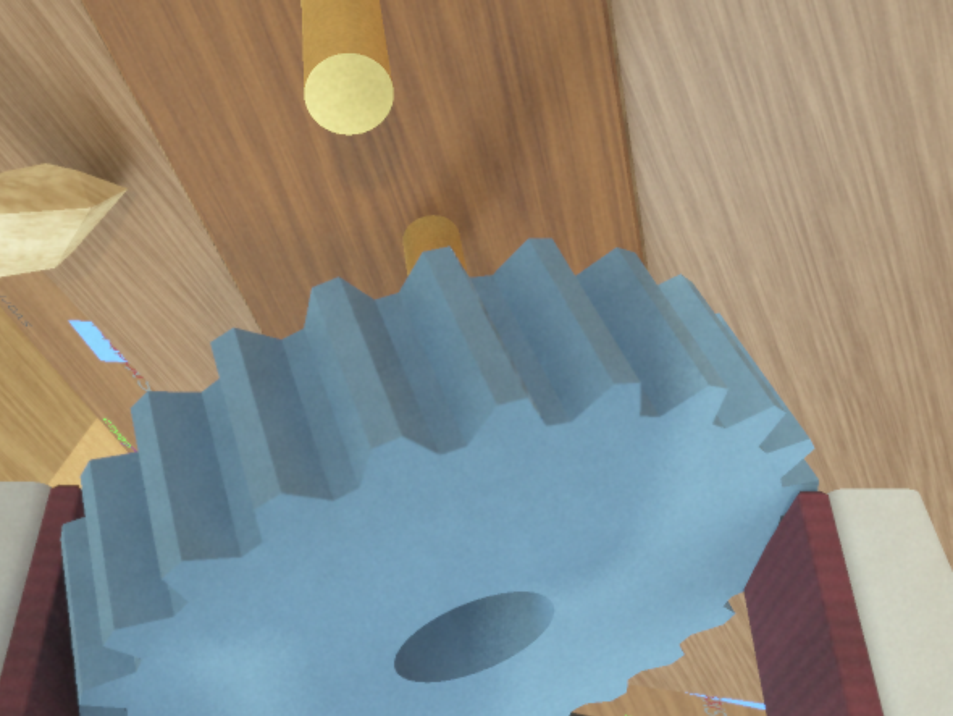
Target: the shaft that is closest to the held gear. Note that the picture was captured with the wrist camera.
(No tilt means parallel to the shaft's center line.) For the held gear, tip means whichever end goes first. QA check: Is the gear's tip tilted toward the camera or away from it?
The tip is tilted 6° toward the camera.
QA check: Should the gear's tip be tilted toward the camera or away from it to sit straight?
The tip should be tilted 6° away from the camera.
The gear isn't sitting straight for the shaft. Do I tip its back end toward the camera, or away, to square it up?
Toward
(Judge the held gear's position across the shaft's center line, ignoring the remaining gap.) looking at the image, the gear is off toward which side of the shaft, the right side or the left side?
the right side
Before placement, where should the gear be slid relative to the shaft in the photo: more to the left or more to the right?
It should be slid more to the left.
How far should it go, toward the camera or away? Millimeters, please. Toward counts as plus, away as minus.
-3 mm
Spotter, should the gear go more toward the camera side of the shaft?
No
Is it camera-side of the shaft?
Yes.
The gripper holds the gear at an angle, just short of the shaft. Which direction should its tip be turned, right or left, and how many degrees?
Right, 12 degrees
